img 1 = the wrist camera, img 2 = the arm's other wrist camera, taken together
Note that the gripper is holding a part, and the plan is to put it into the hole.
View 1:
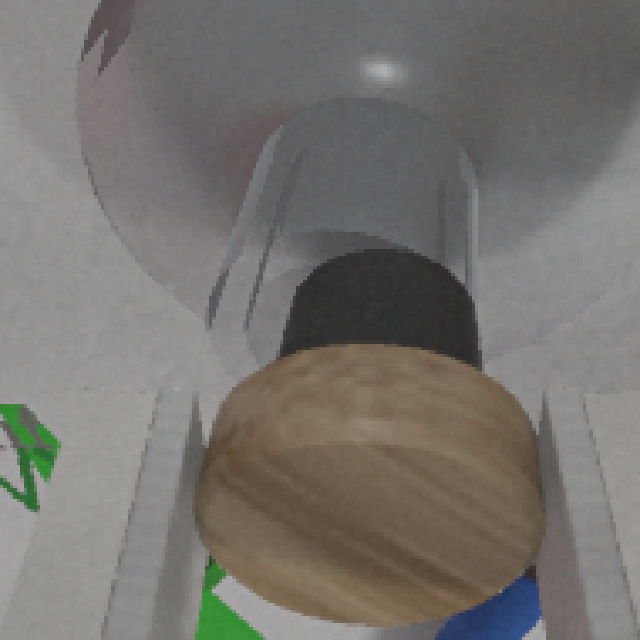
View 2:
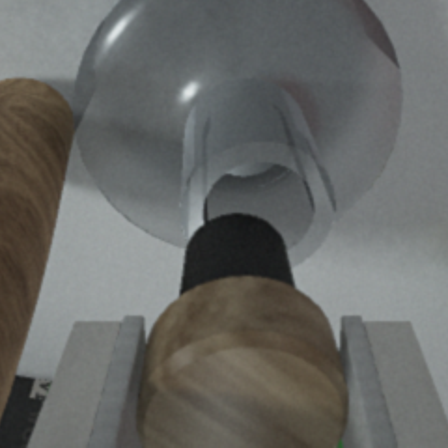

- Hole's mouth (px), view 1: x=341, y=338
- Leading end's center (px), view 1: x=383, y=321
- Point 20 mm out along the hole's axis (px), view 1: x=312, y=510
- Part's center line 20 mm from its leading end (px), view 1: x=370, y=504
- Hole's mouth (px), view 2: x=259, y=212
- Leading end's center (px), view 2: x=235, y=256
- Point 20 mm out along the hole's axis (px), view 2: x=278, y=325
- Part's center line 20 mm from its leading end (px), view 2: x=242, y=391
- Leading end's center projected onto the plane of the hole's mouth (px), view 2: x=234, y=241
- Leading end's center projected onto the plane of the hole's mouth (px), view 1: x=385, y=297

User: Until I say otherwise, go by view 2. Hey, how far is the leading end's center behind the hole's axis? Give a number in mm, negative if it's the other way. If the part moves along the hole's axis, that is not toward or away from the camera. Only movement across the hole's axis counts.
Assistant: 4.6

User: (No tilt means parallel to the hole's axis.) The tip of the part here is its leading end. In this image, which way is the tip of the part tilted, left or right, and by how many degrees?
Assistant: Right, 2 degrees

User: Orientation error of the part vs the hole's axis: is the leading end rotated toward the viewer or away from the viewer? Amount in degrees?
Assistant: 0 deg

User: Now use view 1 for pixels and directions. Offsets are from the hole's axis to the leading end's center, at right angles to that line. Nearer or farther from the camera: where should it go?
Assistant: farther

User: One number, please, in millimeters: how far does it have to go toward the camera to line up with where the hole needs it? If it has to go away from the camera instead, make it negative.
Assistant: -5.5 mm
